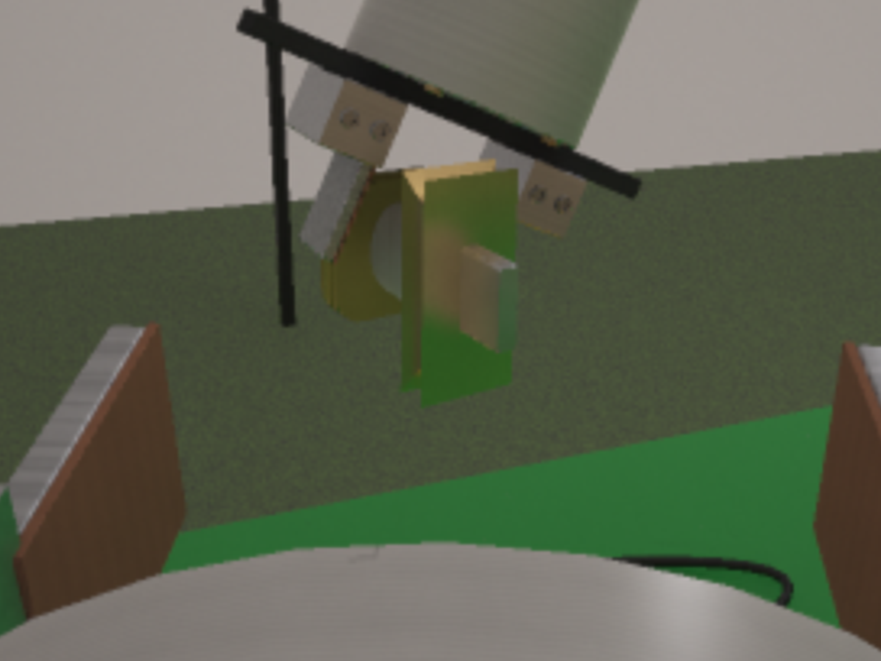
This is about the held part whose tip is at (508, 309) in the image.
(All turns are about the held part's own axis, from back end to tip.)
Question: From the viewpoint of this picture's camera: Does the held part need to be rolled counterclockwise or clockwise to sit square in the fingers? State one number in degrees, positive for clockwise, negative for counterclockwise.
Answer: 25

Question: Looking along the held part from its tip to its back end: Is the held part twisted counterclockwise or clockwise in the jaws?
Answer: counterclockwise

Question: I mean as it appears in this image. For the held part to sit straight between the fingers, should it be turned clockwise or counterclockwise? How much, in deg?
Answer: clockwise, 25°
